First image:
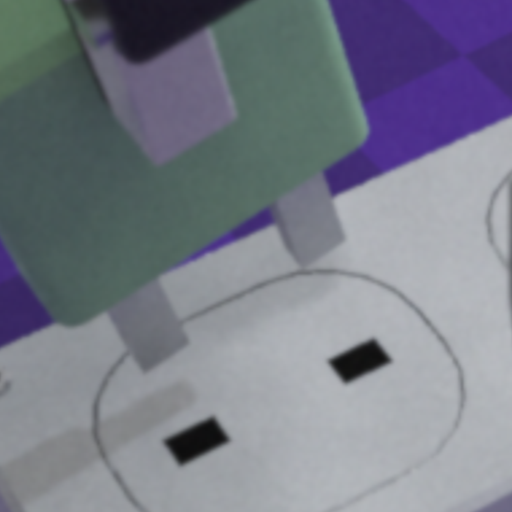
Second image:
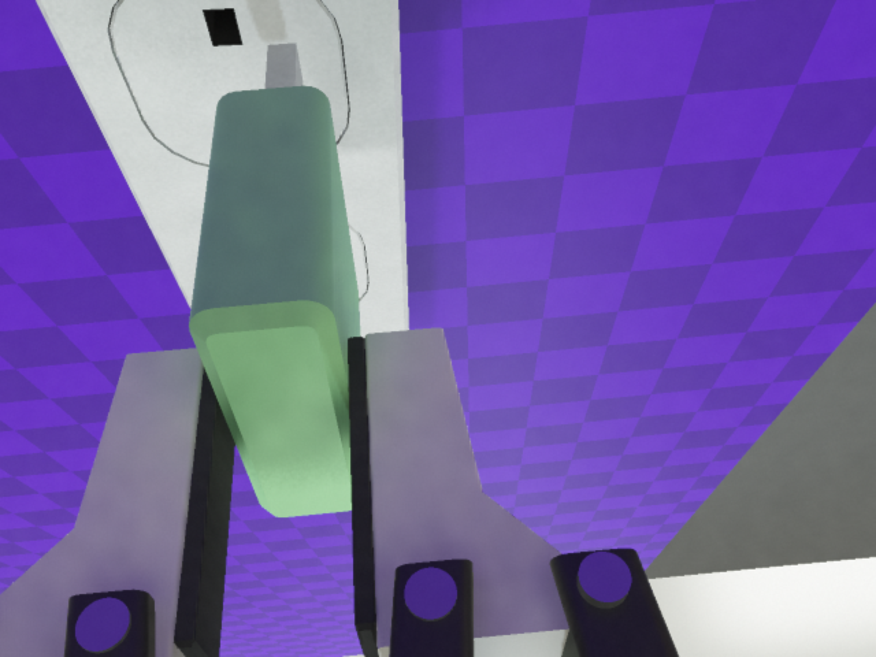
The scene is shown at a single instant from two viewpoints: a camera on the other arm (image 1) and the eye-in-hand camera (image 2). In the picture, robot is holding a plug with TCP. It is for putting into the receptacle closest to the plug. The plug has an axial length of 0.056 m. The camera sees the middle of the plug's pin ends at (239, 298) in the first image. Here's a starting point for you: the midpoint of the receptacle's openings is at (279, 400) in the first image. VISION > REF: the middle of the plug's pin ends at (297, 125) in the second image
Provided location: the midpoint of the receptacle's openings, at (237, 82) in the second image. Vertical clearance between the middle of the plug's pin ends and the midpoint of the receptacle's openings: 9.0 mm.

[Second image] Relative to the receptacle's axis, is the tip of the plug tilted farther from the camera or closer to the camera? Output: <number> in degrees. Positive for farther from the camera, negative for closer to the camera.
12
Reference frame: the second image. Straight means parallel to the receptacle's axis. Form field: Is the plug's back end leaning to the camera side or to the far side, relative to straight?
The back end leans 12° to the camera side.
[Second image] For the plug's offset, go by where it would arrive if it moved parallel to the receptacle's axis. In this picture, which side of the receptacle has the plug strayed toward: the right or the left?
It has strayed toward the right.
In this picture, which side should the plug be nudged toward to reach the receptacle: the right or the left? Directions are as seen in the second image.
It should be nudged toward the left.
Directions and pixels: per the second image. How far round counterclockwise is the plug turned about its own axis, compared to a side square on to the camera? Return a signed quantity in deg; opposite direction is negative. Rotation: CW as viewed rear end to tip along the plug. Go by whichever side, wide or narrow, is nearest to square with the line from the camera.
10
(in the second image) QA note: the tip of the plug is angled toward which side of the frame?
Right
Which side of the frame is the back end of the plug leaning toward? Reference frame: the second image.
Left
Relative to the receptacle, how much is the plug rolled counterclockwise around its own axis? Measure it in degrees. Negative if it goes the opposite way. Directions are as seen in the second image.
1
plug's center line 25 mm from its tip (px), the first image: (181, 168)
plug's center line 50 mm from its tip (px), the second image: (292, 388)
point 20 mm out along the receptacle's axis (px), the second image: (234, 183)
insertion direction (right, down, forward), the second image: [-0.08, -0.88, 0.47]
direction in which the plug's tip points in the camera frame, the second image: [-0.09, -0.76, 0.64]
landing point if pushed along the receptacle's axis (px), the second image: (297, 81)
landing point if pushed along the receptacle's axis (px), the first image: (244, 346)
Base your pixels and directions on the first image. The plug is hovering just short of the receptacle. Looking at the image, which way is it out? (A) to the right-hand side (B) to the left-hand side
B
